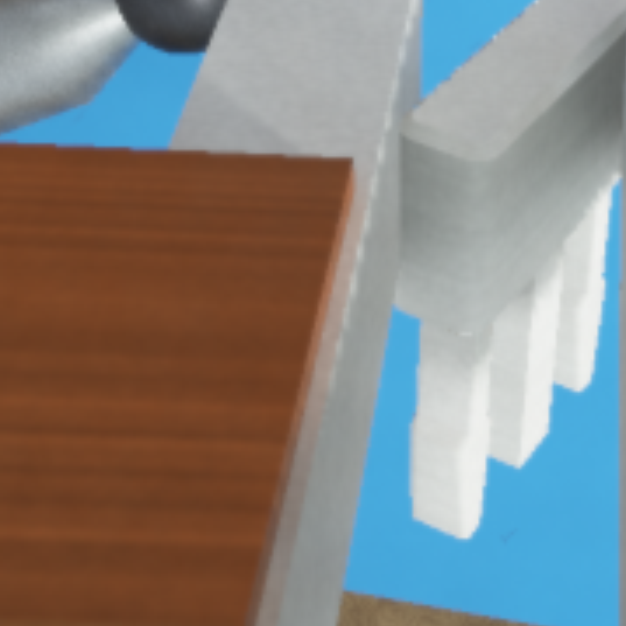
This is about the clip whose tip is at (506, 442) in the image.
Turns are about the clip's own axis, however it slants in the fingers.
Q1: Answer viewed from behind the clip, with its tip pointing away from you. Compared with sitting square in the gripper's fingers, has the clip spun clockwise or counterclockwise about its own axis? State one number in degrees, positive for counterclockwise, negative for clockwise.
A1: -26

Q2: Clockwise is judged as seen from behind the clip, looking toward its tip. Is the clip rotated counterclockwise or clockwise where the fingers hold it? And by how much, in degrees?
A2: 26° clockwise

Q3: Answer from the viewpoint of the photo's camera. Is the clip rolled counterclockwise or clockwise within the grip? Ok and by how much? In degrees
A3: 26° clockwise
